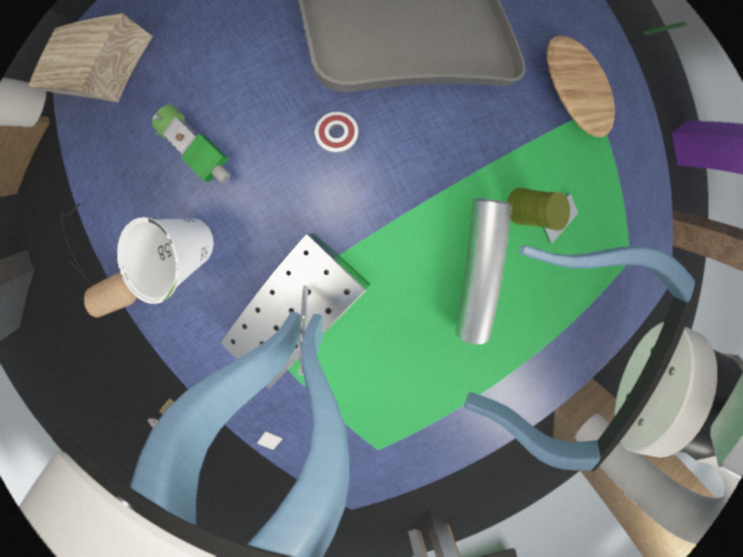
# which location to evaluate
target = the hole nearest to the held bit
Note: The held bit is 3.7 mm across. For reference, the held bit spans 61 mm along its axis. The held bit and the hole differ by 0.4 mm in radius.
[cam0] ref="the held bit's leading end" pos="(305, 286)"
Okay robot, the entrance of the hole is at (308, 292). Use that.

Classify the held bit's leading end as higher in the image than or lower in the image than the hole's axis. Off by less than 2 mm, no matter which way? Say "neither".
Higher

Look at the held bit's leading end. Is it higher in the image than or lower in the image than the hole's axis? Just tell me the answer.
Higher

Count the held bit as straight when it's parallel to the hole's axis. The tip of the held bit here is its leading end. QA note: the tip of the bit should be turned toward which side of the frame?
Right

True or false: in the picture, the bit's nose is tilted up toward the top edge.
True

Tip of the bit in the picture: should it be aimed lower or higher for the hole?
lower

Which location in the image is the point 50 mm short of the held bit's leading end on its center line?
(302, 353)

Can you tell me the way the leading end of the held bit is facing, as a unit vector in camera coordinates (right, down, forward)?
[-0.16, -0.61, 0.78]

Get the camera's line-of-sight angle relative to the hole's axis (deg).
19.2°

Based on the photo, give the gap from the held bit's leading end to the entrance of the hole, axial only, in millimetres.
5.9 mm

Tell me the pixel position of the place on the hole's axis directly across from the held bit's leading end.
(305, 294)

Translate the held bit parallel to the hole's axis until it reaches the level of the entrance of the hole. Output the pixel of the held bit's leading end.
(307, 284)
